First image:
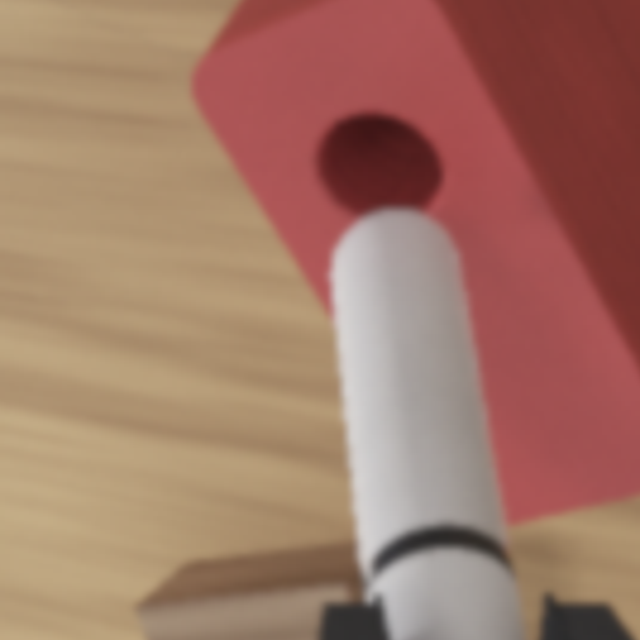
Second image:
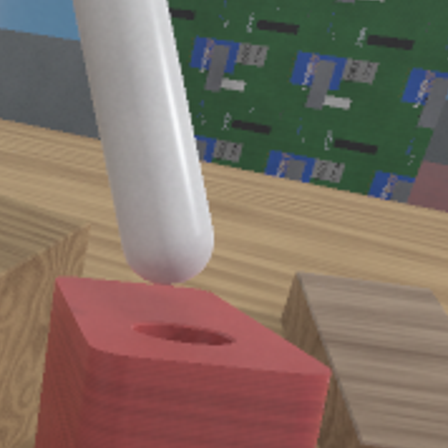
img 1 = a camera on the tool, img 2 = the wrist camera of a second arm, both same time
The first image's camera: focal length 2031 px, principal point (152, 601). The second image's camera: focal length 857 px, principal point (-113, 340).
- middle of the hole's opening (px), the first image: (379, 171)
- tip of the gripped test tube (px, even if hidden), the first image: (391, 237)
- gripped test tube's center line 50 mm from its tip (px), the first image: (435, 560)
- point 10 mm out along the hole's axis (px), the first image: (353, 222)
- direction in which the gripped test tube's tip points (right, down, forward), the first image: [0.00, -0.72, 0.70]
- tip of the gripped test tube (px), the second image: (175, 283)
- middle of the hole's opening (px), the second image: (182, 332)
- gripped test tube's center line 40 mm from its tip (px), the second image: (124, 29)
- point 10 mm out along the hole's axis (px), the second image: (193, 267)
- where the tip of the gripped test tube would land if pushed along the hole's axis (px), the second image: (169, 325)
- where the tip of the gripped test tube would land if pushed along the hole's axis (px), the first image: (407, 203)
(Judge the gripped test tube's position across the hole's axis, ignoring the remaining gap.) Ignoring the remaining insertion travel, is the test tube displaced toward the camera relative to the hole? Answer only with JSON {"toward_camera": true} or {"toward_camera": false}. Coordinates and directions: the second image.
{"toward_camera": false}
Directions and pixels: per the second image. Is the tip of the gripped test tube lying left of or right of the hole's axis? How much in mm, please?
left, 2.1 mm
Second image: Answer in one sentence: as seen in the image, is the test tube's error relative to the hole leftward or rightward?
Its error is leftward.
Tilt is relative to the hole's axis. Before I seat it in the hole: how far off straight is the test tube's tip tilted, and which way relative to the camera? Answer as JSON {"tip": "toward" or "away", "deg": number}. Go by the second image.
{"tip": "toward", "deg": 7}
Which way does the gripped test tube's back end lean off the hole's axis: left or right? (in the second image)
left
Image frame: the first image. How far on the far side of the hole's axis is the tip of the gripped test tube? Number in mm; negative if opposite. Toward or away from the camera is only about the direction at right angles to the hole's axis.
2.1
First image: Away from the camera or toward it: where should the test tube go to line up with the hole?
Toward it
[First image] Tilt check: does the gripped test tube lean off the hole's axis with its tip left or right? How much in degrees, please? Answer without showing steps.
left, 19 degrees
